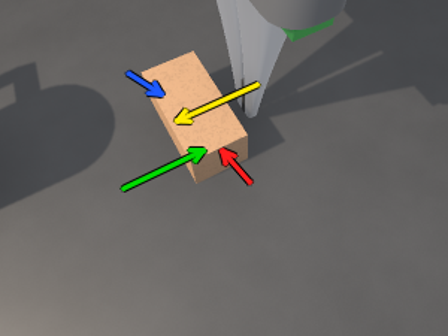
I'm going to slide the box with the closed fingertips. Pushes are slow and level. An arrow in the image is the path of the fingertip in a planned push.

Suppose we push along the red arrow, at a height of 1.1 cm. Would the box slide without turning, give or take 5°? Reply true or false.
true
